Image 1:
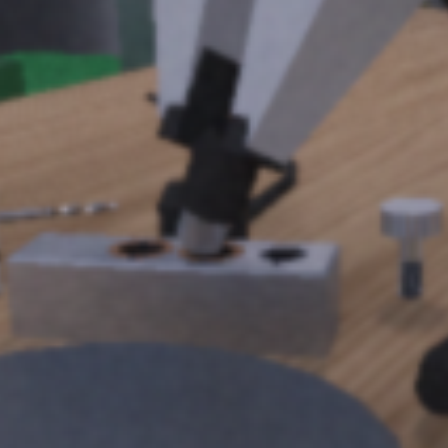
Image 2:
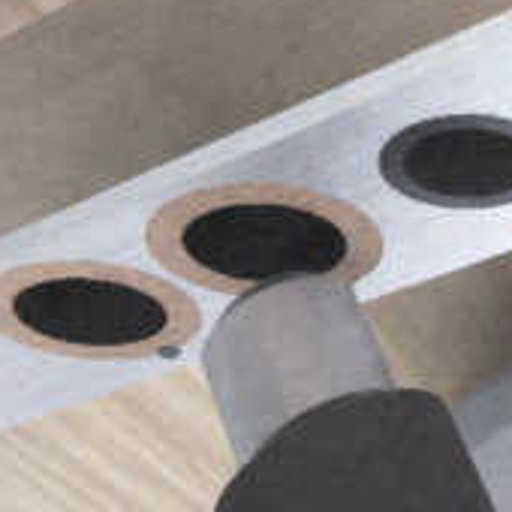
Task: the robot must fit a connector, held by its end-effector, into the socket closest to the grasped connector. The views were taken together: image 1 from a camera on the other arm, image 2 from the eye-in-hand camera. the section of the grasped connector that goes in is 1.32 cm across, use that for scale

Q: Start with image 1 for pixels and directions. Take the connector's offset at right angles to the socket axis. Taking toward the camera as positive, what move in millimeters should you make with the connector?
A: -3.3 mm
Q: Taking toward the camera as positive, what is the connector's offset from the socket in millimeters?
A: 3.3 mm
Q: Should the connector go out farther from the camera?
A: Yes
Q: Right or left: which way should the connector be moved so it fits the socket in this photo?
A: right
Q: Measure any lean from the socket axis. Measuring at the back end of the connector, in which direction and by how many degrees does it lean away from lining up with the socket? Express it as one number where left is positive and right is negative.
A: -17.6°
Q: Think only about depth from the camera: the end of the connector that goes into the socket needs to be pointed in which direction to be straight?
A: Toward the camera
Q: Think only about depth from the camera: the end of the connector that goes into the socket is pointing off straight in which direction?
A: Away from the camera
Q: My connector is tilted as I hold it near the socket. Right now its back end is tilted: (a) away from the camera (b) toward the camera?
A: b
